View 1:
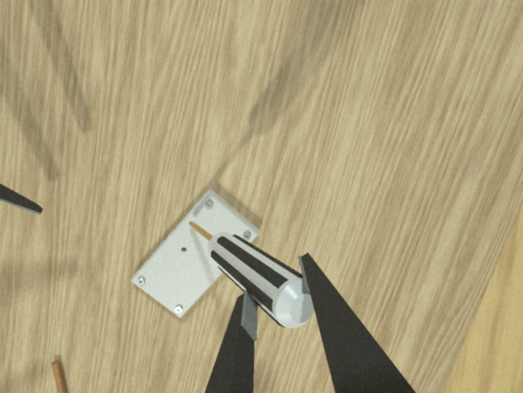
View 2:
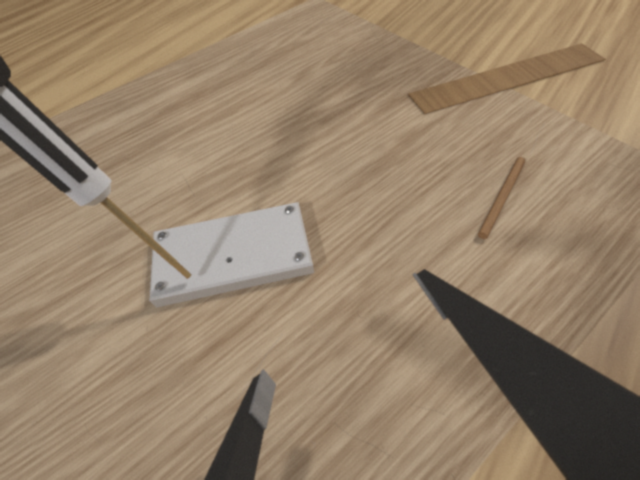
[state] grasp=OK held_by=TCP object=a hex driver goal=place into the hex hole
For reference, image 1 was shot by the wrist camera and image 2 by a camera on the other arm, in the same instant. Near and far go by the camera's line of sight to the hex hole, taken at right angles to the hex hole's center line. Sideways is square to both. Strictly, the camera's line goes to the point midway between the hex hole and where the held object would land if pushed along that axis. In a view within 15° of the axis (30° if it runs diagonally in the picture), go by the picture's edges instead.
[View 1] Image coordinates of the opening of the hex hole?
(183, 249)
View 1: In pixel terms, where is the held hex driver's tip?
(191, 223)
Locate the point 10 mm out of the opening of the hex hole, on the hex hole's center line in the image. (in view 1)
(180, 256)
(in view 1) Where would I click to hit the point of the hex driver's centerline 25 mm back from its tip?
(204, 233)
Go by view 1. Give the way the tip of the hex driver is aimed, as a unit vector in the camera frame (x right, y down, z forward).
[-0.45, -0.14, 0.88]
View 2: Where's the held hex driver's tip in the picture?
(189, 276)
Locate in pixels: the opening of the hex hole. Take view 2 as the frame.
(229, 259)
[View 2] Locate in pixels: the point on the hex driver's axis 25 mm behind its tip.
(150, 241)
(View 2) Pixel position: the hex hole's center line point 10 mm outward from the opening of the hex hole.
(223, 248)
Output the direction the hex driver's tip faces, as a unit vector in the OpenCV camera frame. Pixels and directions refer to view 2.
[0.46, 0.66, 0.60]
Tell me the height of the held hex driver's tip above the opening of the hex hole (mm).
4.6
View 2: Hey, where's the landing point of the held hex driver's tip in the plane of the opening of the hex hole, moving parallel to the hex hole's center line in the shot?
(192, 281)
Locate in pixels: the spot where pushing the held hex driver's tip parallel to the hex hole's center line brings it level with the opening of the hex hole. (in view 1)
(192, 221)
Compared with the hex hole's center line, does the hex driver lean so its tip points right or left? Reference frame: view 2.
Right
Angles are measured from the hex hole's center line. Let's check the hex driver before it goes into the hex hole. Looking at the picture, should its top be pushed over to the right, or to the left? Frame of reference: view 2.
Right
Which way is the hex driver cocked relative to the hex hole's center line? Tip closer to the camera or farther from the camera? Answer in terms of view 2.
Closer
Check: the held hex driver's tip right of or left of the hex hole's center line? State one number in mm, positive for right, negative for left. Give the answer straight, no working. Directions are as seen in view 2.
-19.7
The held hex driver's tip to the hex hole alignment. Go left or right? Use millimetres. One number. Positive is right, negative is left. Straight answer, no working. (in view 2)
19.7
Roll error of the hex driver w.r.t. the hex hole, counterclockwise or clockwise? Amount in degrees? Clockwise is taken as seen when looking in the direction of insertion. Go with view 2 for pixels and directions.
Hard to tell from this view: probably between 11° clockwise and 30° counterclockwise. I'd look again from closer, or from another side.
